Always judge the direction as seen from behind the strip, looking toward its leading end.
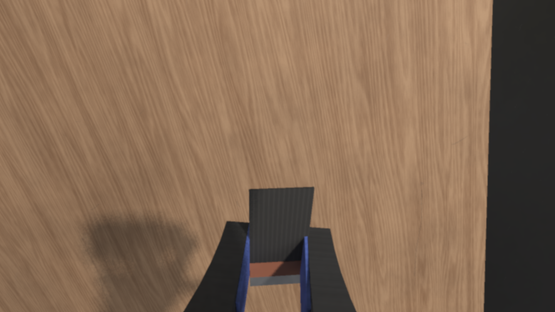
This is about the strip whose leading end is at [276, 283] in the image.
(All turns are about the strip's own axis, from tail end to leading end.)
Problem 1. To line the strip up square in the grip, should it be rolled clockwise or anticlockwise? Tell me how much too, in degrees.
Clockwise, 9.5°
